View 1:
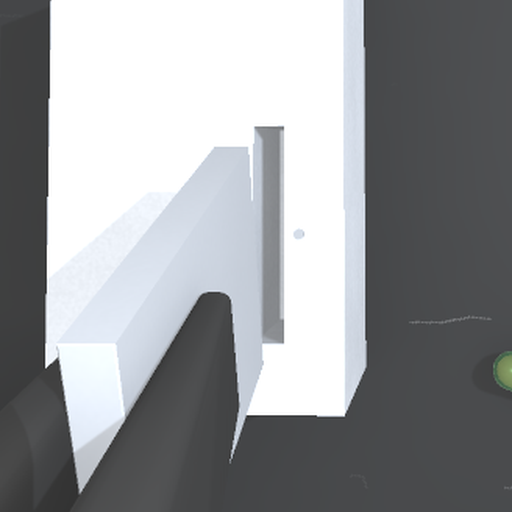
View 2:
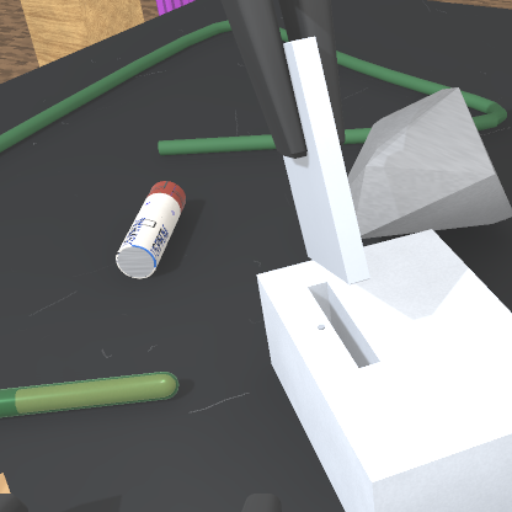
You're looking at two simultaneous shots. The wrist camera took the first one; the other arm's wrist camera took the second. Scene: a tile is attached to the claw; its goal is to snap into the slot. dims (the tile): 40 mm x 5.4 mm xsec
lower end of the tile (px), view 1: [240, 259]
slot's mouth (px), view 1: [268, 234]
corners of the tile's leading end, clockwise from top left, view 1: [215, 145], [249, 145], [263, 363], [232, 363]
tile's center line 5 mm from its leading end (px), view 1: [233, 273]
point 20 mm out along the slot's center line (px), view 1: [239, 246]
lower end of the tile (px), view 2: [336, 267]
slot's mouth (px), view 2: [341, 321]
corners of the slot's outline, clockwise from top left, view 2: [307, 286], [326, 281], [380, 361], [358, 368]
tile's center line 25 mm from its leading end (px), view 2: [314, 172]
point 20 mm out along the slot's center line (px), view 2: [335, 258]
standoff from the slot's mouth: 15 mm
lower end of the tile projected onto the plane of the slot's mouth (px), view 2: [341, 315]
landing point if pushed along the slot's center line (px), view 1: [263, 248]

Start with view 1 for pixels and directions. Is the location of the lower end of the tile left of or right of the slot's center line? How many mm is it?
left, 1 mm

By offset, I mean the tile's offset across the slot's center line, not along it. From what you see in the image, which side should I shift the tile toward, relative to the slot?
The right

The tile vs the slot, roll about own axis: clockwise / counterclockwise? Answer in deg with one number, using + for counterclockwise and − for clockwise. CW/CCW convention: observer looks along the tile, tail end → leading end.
-1

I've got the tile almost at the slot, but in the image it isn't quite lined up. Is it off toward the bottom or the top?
bottom

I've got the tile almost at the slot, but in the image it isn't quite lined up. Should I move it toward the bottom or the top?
top

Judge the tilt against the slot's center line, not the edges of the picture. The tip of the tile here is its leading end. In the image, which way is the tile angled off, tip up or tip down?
Tip up
